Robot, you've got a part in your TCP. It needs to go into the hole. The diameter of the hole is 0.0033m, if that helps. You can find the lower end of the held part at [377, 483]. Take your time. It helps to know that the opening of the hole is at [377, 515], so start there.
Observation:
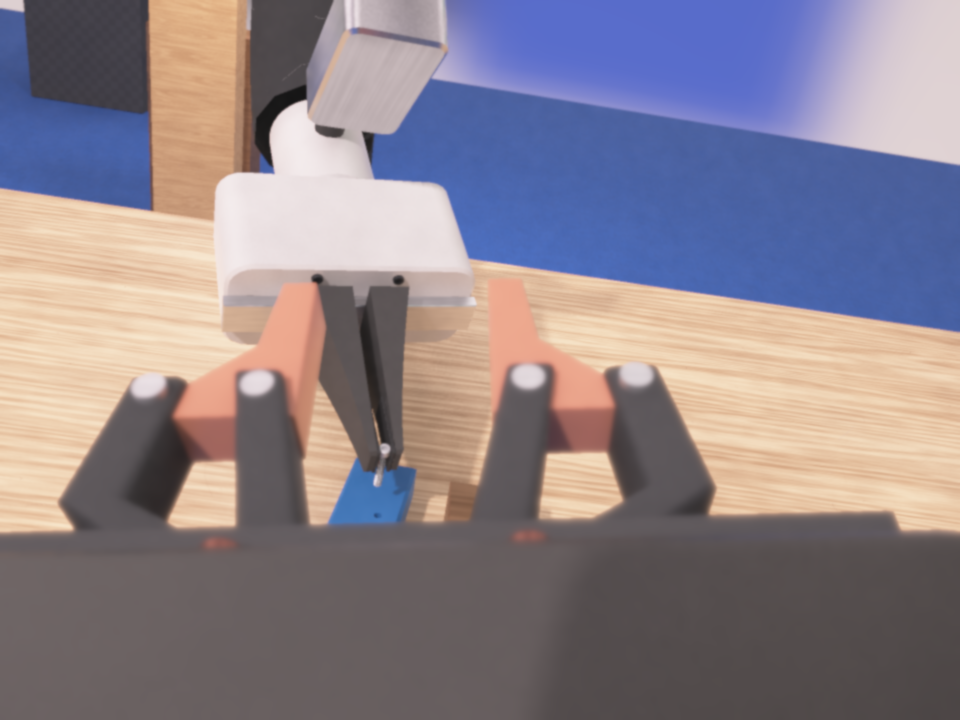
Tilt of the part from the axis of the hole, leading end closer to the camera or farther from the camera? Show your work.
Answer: Leading end at [377, 483]
20 mm back along its center line: [384, 449]
If it were straight, that would be at [382, 441]
The difference has a component of 7.0 px closer to the camera
At about 1.49 px/mm, that's 7.0 / 1.49 = 4.7 mm
Its upper end leans asin(4.7 / 20) = 14° that way, so its leading end points farther from the camera
=> farther
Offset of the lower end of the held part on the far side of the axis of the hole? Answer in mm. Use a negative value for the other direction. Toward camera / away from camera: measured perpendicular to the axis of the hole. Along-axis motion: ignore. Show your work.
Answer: Leading end at [377, 483], hole at [377, 515]
Gap along the axis ≈ 12.0 mm
Pushed straight in, it lands at [374, 508]
Its miss has a component of 6.5 px farther from the camera
Scale that way ≈ 1.6 px/mm
Offset = 6.5 / 1.6 = 4.1 mm
=> 4.1
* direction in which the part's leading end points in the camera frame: [-0.21, 0.73, 0.65]
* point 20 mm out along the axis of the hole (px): [383, 473]
